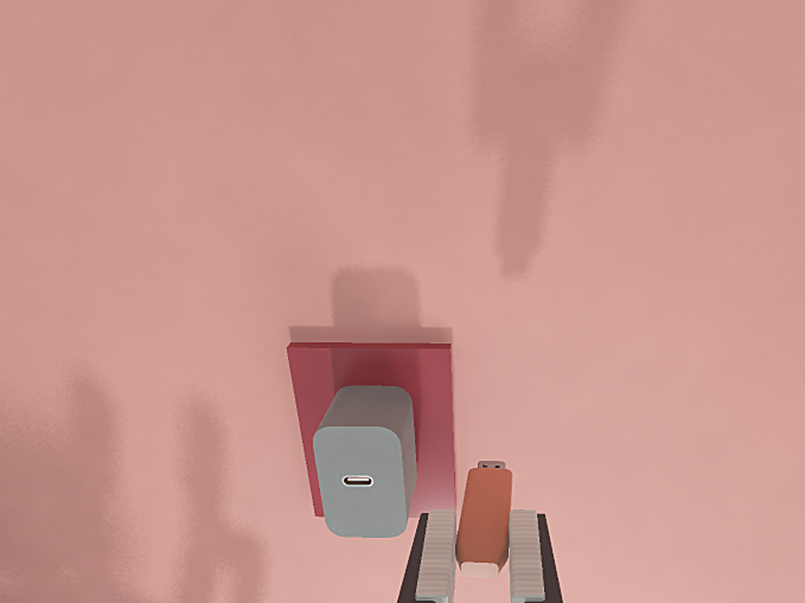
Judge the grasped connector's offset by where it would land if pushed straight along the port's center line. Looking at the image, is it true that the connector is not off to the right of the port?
No

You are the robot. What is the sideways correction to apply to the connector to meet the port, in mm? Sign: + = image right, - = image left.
-39 mm

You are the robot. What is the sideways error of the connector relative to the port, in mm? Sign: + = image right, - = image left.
+39 mm

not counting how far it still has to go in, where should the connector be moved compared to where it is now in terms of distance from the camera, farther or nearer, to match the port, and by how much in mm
farther, 19 mm

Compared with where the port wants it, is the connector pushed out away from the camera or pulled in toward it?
Pulled in

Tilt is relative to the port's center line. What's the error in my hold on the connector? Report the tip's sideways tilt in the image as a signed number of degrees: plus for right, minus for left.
3.1°

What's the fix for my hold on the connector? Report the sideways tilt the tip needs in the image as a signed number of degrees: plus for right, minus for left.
-3.1°
